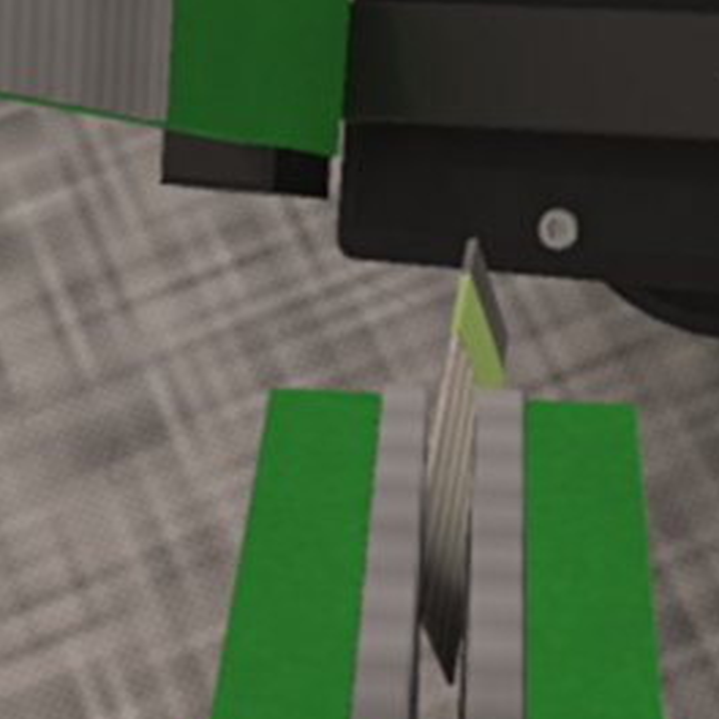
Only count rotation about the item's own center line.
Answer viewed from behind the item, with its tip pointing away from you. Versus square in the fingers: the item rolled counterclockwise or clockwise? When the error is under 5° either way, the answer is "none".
Counterclockwise
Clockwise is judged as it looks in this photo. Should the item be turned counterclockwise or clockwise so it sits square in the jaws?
Clockwise
